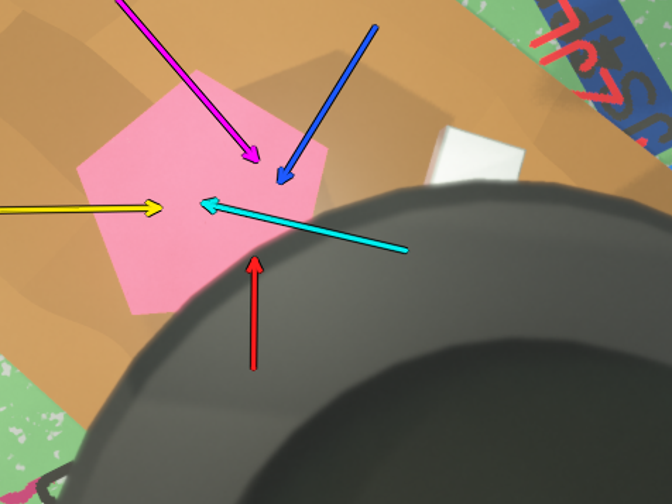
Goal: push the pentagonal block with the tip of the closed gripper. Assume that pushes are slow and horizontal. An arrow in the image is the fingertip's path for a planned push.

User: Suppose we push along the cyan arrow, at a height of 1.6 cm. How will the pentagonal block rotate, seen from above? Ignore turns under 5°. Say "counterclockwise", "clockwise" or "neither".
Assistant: neither
